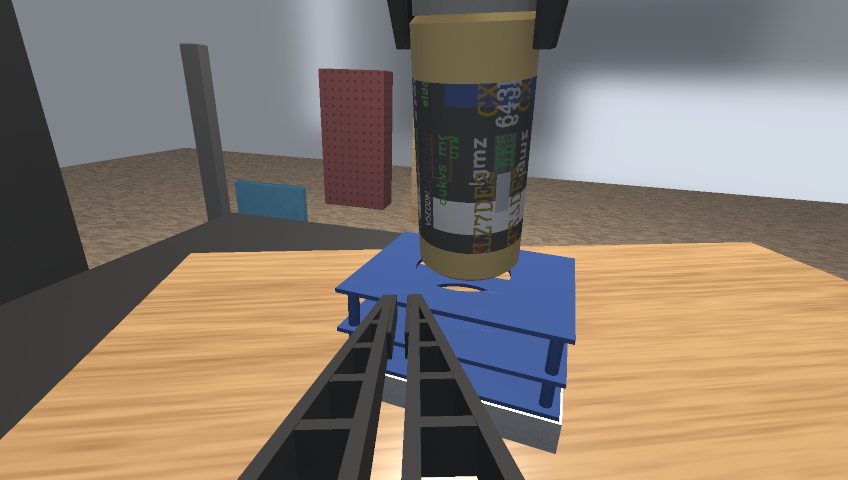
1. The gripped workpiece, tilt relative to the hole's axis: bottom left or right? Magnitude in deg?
3.0° right

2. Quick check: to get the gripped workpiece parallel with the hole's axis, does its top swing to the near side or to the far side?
far side

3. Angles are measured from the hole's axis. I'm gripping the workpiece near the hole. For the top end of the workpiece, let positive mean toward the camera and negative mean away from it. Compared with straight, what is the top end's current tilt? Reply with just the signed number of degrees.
9.0

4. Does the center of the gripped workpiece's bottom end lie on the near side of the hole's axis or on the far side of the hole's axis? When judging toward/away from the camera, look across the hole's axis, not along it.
near side
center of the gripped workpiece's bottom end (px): (469, 255)
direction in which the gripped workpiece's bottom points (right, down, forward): [0.03, 0.87, 0.49]
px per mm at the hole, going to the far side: 0.9
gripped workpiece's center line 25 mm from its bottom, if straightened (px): (474, 198)
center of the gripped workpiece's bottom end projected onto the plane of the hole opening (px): (466, 283)
